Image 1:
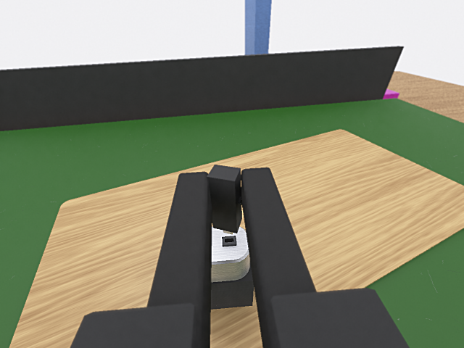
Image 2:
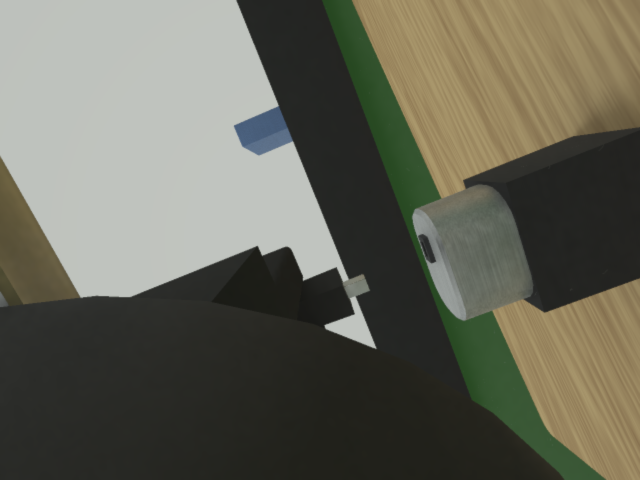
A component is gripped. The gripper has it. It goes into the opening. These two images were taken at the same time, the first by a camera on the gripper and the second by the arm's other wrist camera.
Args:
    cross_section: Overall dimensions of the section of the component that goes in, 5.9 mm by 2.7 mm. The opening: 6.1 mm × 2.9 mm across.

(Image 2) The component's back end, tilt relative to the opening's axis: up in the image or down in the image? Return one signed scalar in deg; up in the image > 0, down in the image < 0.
0

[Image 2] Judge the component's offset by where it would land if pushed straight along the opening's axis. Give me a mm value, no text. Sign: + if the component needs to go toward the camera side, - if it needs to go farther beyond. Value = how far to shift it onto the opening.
-10.4

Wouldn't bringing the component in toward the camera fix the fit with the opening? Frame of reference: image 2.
No

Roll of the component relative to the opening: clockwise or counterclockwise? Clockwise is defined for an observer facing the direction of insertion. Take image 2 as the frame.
Clockwise

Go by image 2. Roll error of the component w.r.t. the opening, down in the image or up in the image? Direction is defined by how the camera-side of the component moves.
Down

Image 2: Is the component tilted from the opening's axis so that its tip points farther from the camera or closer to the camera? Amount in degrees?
0°

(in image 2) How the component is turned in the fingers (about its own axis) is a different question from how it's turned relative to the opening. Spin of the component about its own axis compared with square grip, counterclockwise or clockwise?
Clockwise
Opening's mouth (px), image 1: x=229, y=240
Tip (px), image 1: x=228, y=231
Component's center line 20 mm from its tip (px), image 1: x=226, y=207
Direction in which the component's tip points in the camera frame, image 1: [0.04, 0.80, 0.60]
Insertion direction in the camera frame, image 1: [0.04, 0.80, 0.60]
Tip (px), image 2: x=366, y=282
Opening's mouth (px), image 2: x=424, y=249
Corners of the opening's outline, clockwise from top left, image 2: x=420, y=241, x=422, y=242, x=428, y=257, x=426, y=256
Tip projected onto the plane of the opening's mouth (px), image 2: x=434, y=256
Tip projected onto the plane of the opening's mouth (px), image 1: x=230, y=254

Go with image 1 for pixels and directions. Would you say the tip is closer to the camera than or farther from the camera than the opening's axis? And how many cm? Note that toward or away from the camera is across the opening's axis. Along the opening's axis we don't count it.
1.09 cm closer

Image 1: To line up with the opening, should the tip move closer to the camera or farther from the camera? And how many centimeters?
1.09 cm farther
